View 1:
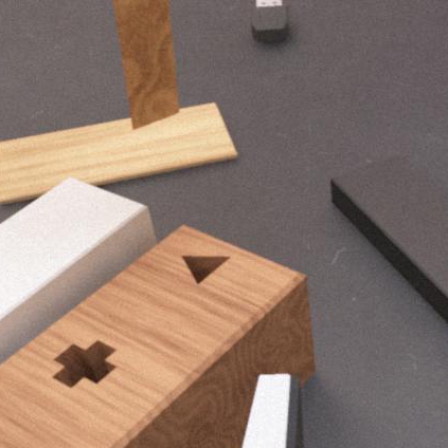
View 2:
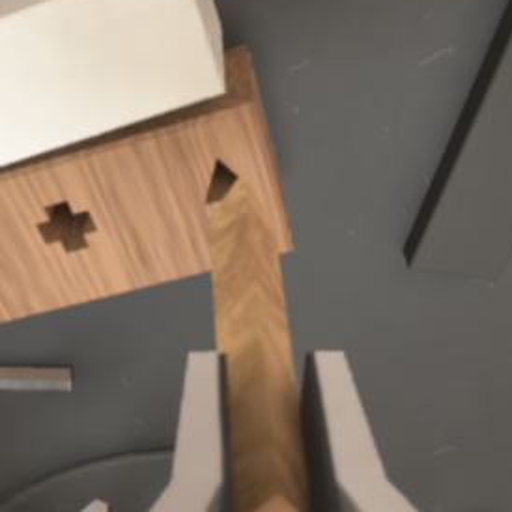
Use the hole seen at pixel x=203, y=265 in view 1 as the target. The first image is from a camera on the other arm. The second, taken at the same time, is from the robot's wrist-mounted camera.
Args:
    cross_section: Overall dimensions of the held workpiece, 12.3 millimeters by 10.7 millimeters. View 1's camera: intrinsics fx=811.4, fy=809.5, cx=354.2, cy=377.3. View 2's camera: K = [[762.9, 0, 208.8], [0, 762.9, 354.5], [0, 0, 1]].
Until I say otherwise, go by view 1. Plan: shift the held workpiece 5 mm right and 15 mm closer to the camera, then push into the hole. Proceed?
No. Tilt the held workpiece's tail end 5 deg left and 7 deg farther from the camera, pivoting on its tip. Twist it 17 deg counterclockwise, as seen from its tail end. Then make that move, and push it straight in.
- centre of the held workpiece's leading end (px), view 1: (148, 115)
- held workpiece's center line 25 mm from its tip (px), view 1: (134, 12)
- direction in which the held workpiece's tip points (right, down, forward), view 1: [-0.09, 0.61, 0.79]
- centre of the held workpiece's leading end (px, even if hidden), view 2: (241, 200)
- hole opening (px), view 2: (225, 185)
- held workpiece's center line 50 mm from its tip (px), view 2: (263, 418)
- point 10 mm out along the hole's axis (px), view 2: (226, 207)
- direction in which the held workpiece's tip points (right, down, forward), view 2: [-0.04, -0.77, 0.64]
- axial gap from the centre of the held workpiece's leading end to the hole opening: 34 mm
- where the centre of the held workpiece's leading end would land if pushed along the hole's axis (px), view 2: (234, 121)
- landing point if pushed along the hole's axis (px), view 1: (176, 234)

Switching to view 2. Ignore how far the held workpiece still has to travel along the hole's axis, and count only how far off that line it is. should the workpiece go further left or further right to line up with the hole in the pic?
further left
